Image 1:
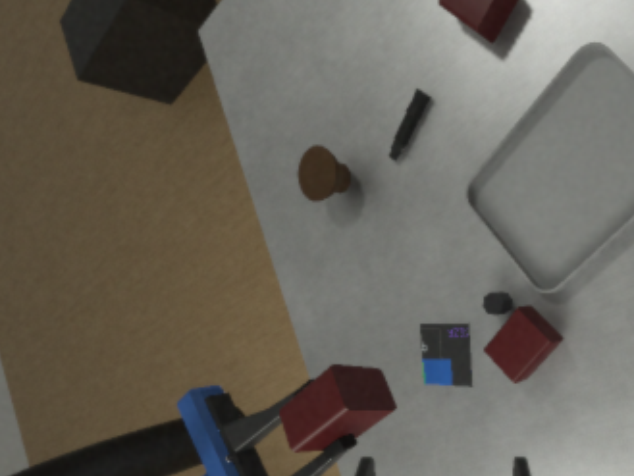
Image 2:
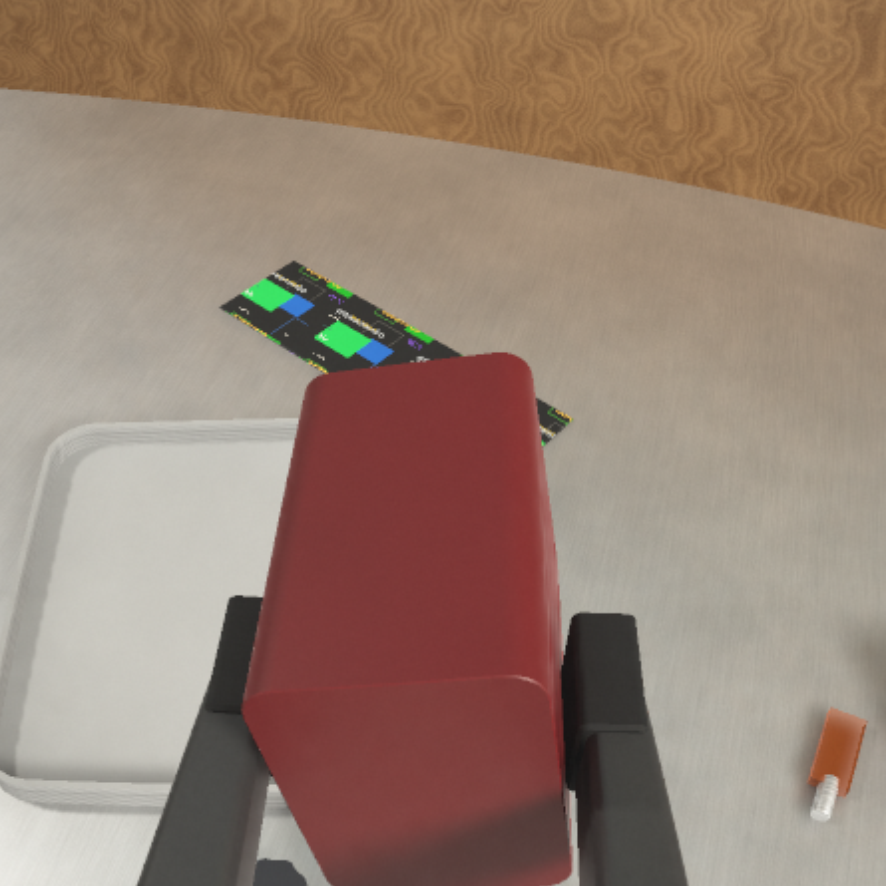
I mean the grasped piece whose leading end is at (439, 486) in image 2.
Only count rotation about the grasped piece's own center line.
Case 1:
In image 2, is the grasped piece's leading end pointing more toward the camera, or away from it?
away
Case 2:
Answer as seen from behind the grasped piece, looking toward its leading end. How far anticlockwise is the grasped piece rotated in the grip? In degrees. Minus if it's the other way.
11
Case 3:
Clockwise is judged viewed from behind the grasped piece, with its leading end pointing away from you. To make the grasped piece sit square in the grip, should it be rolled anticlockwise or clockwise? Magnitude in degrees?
clockwise, 11°
